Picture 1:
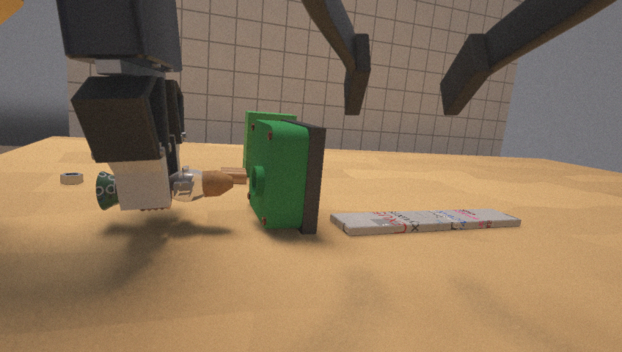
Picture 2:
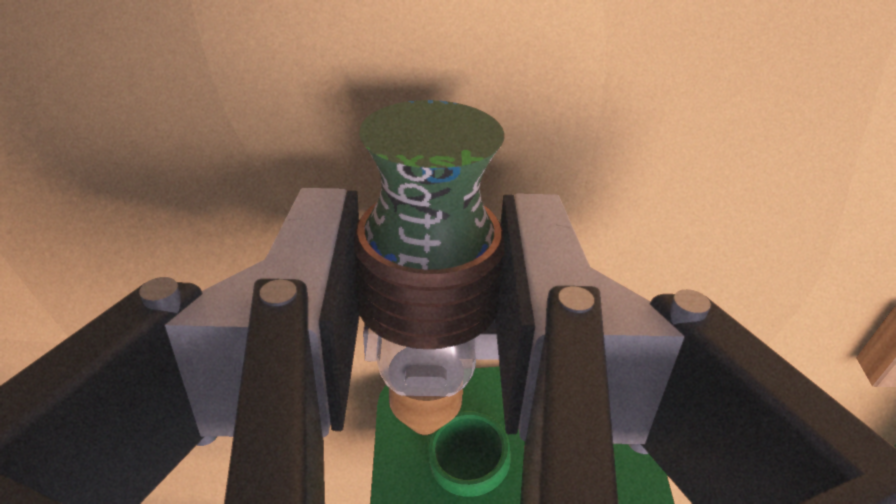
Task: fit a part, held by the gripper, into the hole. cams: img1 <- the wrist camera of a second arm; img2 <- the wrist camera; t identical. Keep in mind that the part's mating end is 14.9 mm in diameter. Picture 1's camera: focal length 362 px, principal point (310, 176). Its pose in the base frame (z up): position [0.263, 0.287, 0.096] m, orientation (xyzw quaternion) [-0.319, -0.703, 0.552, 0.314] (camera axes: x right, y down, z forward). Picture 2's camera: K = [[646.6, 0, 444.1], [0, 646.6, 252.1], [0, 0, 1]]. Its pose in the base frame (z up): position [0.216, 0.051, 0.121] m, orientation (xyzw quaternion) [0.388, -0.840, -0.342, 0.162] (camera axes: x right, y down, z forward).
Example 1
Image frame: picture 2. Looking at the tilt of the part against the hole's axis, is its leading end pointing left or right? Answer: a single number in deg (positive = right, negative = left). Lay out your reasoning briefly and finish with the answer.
Leading end at (424, 422)
50 mm back along its center line: (429, 232)
If it were straight, that would be at (385, 256)
The difference has a component of 47.6 px right
At about 6.2 px/mm, that's 47.6 / 6.2 = 7.7 mm
Its rear end leans asin(7.7 / 50) = 9° that way, so its leading end points left
=> -9
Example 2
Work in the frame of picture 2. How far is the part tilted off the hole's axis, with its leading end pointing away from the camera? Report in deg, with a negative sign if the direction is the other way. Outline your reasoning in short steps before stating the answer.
Leading end at (424, 422)
50 mm back along its center line: (429, 232)
If it were straight, that would be at (385, 256)
The difference has a component of 19.4 px away from the camera
At about 4.22 px/mm, that's 19.4 / 4.22 = 4.6 mm
Its rear end leans asin(4.6 / 50) = 5° that way, so its leading end points toward the camera
=> -5
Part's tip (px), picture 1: (232, 182)
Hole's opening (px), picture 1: (253, 181)
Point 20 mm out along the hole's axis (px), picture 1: (220, 181)
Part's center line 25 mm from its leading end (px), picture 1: (187, 185)
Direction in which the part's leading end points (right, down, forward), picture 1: [0.98, -0.06, 0.18]
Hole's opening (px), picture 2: (468, 446)
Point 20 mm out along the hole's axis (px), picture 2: (460, 398)
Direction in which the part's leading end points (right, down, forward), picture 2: [-0.03, 0.79, 0.61]
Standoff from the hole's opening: 13.5 mm
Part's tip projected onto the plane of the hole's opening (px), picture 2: (432, 454)
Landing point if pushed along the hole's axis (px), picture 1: (256, 182)
